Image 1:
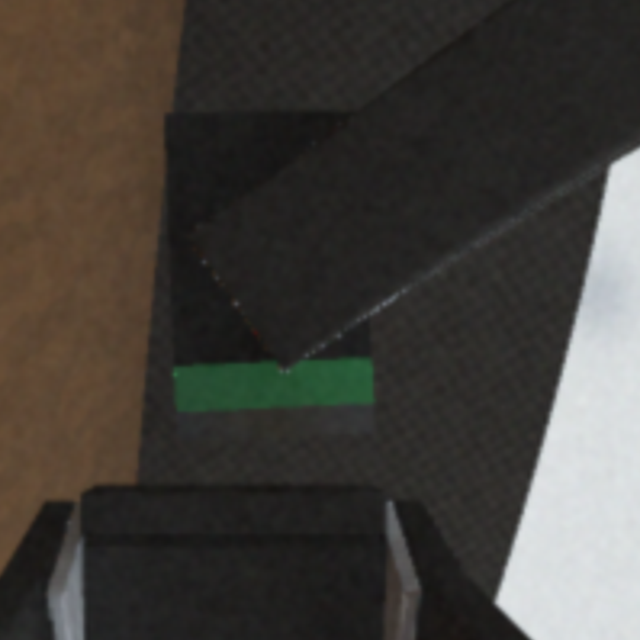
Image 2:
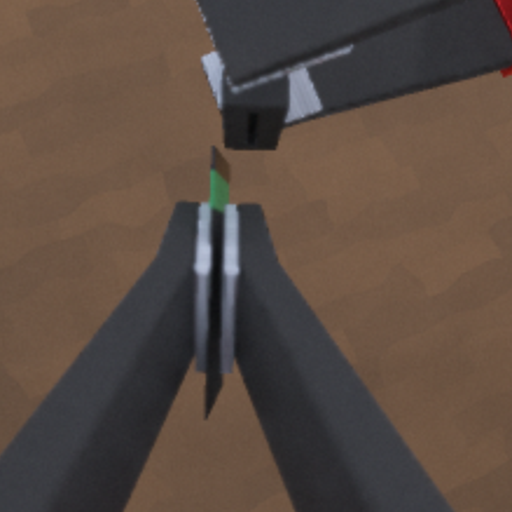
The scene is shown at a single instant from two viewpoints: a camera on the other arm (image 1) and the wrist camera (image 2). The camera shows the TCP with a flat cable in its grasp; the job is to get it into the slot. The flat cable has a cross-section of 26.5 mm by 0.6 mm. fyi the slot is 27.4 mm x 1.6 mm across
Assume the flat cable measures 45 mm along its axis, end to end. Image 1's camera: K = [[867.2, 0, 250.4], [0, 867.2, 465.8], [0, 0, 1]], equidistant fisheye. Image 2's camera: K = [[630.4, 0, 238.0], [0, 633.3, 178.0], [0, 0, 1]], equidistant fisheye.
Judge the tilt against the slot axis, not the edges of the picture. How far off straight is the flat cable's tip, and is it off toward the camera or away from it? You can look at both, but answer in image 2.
3°, toward the camera
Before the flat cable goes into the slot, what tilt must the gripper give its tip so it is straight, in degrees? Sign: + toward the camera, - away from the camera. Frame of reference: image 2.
-3°
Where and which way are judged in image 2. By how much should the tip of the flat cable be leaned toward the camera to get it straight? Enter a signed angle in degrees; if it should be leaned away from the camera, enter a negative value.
-3°
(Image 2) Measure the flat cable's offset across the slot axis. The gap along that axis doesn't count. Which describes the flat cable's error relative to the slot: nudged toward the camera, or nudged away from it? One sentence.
It's nudged toward the camera.
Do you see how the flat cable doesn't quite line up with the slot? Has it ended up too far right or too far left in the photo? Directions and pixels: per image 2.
It's ended up too far left.
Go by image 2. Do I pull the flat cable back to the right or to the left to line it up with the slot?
right
